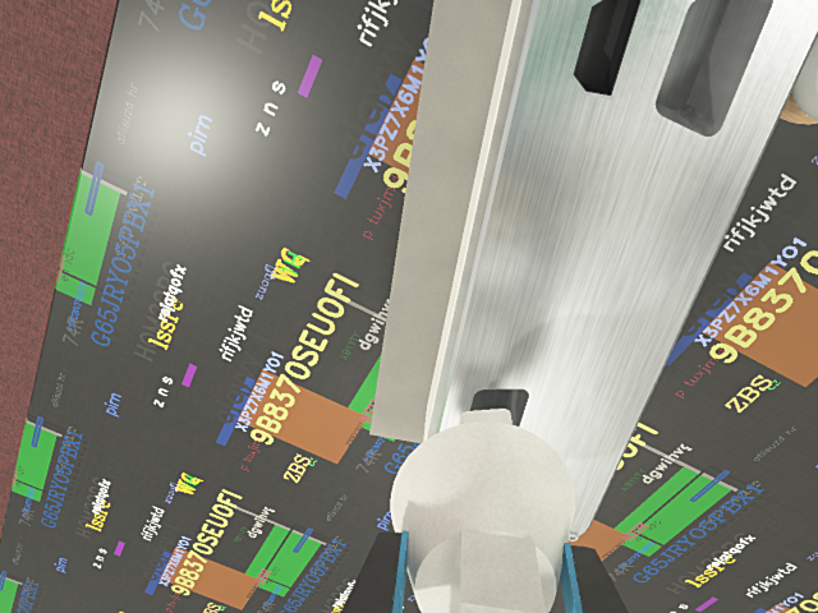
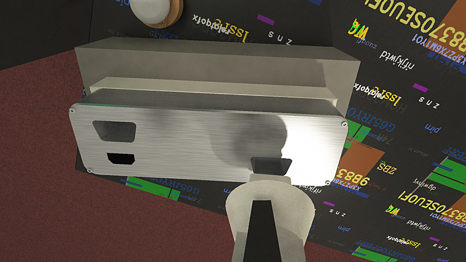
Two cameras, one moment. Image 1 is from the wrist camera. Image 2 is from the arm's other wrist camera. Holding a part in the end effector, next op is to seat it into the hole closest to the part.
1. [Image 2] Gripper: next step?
Tilt the part's back end 6° right, pivoting on its tip. Twist it 3° clockwise, as seen from its back end. Shift the part 2.6 mm right and 5.0 mm closer to the camera. Then slide it straight in.
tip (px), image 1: (478, 444)
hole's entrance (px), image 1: (493, 423)
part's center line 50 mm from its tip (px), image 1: (483, 573)
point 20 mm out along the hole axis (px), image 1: (495, 467)
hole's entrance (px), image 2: (270, 166)
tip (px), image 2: (269, 182)
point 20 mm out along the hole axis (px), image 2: (273, 183)
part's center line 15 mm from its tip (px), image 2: (269, 196)
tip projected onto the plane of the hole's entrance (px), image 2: (268, 172)
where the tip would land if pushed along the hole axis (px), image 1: (478, 417)
